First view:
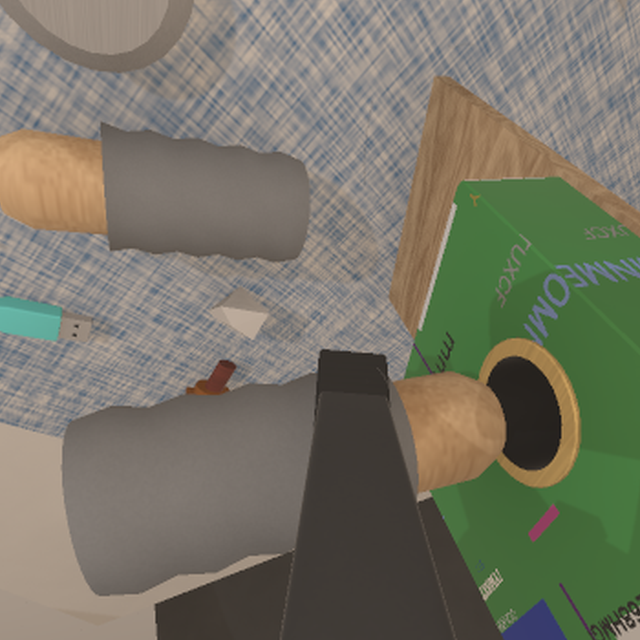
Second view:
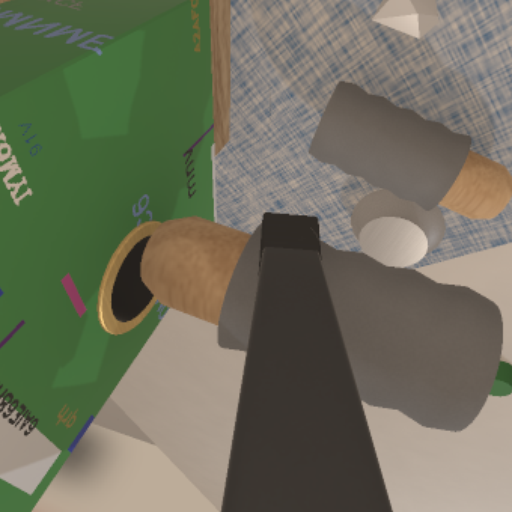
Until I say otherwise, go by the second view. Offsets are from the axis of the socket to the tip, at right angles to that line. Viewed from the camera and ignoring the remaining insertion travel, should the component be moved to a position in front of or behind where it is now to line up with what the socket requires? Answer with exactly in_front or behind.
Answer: behind
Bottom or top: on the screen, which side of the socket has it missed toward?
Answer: top
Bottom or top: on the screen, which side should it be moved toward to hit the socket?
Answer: bottom
